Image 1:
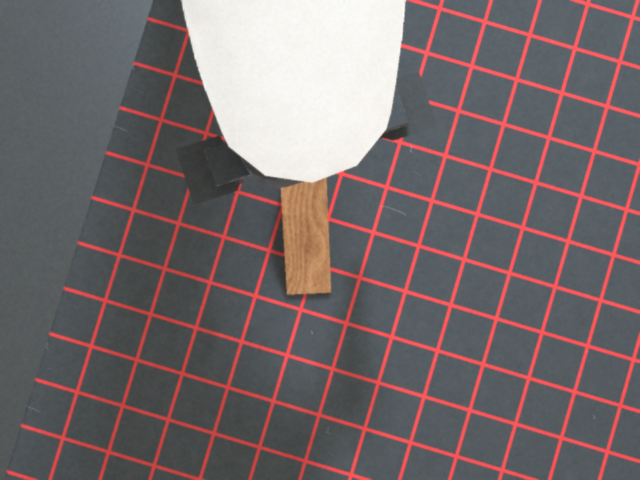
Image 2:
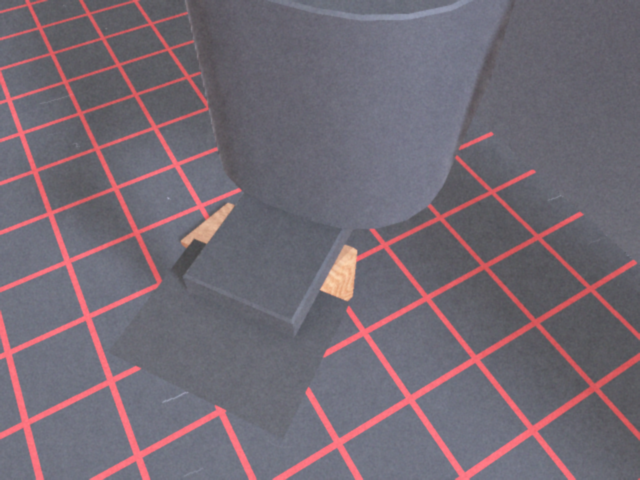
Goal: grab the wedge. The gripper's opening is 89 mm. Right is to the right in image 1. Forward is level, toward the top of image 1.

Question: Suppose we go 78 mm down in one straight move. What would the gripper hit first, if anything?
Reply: The table
